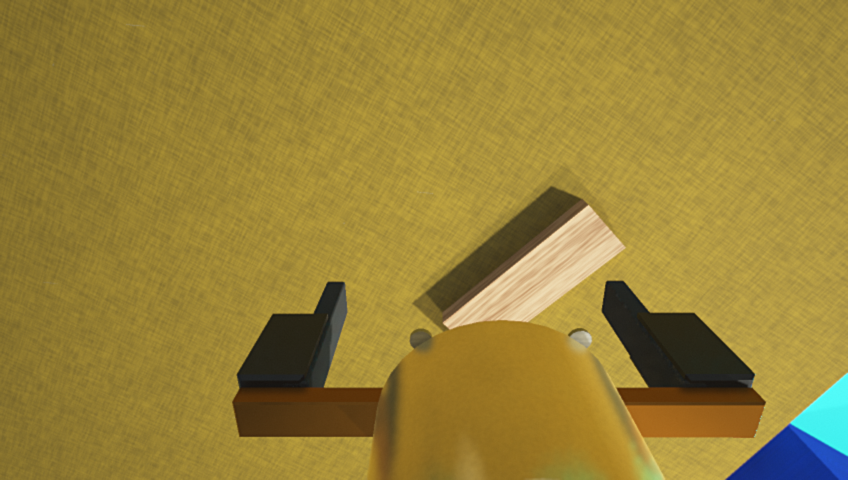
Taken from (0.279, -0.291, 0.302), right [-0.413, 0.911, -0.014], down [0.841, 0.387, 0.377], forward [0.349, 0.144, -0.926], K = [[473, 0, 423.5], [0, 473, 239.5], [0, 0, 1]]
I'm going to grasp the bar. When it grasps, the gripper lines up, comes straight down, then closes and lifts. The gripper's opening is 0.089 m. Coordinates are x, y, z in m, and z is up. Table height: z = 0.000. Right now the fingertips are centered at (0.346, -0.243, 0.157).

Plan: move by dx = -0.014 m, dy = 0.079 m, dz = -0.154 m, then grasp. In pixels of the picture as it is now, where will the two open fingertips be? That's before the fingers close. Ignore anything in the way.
(503, 211) and (639, 210)

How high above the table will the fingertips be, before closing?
0.004 m

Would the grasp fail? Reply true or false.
true

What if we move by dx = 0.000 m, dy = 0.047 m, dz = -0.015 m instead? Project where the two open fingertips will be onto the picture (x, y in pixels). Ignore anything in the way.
(464, 322) and (692, 321)

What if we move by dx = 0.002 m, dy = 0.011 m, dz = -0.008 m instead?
(376, 302) and (619, 301)

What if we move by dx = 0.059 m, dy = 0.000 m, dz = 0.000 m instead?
(293, 417) and (519, 417)

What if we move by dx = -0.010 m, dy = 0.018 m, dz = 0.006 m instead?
(403, 303) and (672, 302)

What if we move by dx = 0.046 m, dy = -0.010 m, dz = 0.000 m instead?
(279, 384) and (514, 384)

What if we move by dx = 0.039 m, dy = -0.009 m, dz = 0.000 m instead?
(286, 371) and (524, 371)

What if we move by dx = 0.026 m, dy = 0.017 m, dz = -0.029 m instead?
(372, 327) and (579, 326)

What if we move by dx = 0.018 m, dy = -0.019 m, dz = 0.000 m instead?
(278, 318) and (529, 317)
